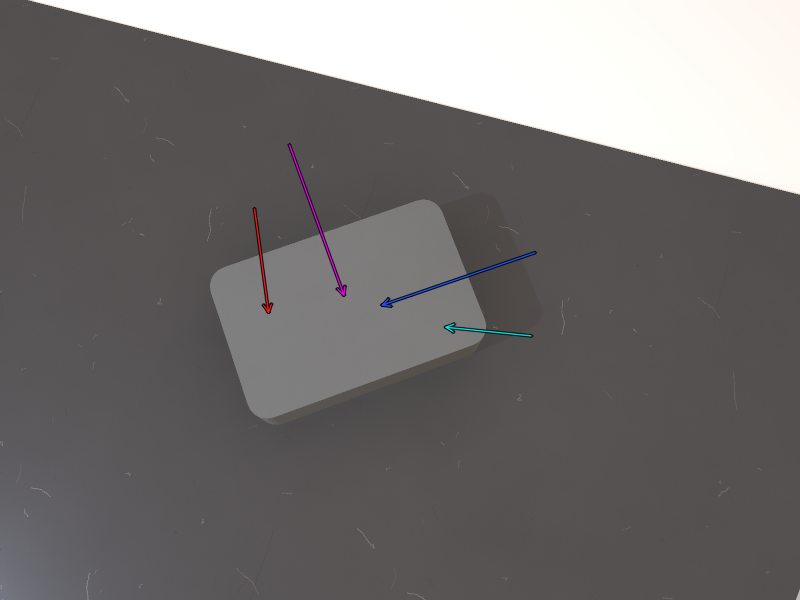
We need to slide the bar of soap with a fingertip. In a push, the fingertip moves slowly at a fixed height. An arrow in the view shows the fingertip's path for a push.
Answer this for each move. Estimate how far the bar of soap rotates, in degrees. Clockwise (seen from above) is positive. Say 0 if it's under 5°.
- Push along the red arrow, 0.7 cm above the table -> -37
